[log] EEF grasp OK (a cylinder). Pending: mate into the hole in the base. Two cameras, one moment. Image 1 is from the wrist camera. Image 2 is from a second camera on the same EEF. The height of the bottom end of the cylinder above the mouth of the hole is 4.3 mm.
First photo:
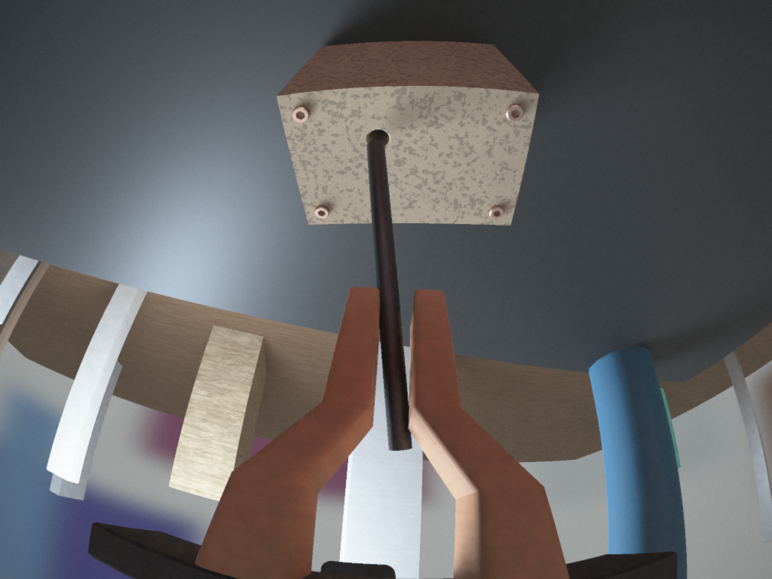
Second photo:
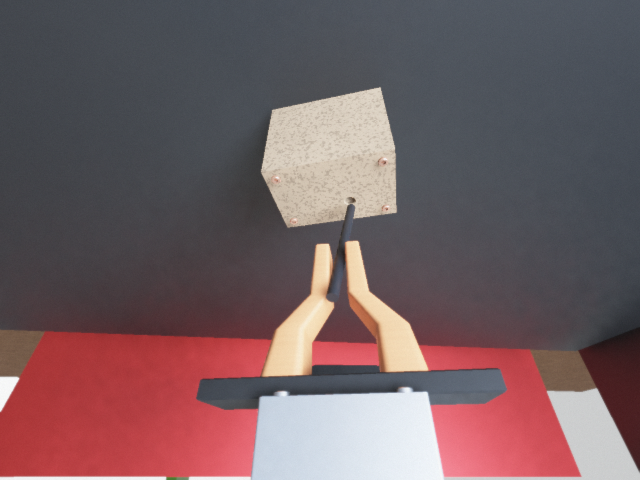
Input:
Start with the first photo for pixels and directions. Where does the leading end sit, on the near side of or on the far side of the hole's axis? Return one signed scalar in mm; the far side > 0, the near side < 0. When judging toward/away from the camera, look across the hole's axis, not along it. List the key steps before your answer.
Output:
The first photo: leading end at (375, 145), hole at (378, 139)
The second photo: leading end at (351, 207), hole at (349, 201)
Let g be the gap along the axis, d the offset away from the first photo's camera, and s the offset to the right in the first photo
s ≈ -0.4 mm
In the first photo it looks 1.7 mm out along the axis: 0.47 g + 0.88 d = 1.7
In the second photo it looks 3.4 mm out along the axis: 0.72 g - 0.69 d - 0.09 s = 3.4
Solving: g = 4.3 mm, d = -0.4 mm
So: -0.4
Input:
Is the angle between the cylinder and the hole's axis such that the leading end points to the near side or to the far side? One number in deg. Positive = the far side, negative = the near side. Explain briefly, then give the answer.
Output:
If it were straight, the cylinder would be seen about 29° from end-on
It's seen about 49° from end-on
Its rear end leans 49 - 29 = 20° to the far side, so its leading end points to the near side
So: -20
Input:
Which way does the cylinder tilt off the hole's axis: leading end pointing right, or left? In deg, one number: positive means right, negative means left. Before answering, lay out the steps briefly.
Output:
Leading end at (375, 145)
50 mm back along its center line: (393, 360)
If it were straight, that would be at (349, 324)
The difference has a component of 54.5 px right
At about 6.15 px/mm, that's 54.5 / 6.15 = 8.9 mm
Its rear end leans asin(8.9 / 50) = 10° that way, so its leading end points left
So: -10
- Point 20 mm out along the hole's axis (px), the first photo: (371, 183)
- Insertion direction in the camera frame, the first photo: [0.05, -0.79, 0.61]
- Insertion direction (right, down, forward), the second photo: [0.00, -0.80, 0.60]
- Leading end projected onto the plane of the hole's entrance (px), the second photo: (350, 201)
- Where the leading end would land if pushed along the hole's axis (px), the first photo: (376, 137)
